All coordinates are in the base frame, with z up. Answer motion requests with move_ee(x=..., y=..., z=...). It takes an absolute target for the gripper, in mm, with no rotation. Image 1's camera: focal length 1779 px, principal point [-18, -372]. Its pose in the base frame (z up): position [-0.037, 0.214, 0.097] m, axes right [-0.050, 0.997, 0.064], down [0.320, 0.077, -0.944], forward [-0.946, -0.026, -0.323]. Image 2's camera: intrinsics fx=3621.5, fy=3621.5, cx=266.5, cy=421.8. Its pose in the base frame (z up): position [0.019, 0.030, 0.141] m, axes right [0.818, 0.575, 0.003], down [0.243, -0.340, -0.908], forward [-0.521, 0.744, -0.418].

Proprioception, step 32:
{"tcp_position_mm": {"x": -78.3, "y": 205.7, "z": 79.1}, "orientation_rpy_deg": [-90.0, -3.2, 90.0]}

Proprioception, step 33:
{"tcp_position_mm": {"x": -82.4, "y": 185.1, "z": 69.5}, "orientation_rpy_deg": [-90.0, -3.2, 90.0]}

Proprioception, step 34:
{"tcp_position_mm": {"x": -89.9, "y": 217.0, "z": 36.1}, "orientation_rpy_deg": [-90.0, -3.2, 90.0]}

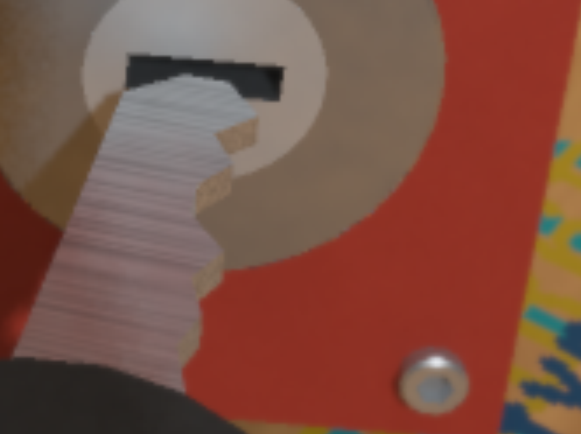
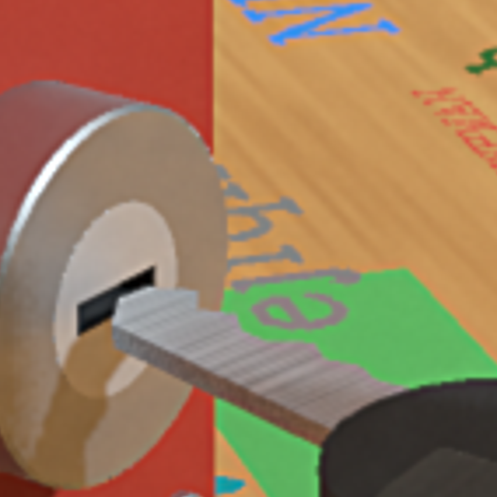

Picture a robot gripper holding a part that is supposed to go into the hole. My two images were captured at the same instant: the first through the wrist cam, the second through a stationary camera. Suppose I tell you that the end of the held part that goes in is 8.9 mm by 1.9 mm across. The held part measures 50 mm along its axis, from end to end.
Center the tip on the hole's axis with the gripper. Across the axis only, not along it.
move_ee(x=-89.9, y=217.0, z=36.0)

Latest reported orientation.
[-90.0, -3.2, 90.0]

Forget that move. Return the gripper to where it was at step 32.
move_ee(x=-78.3, y=205.7, z=79.1)

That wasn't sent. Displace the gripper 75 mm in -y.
move_ee(x=-89.9, y=142.0, z=36.1)
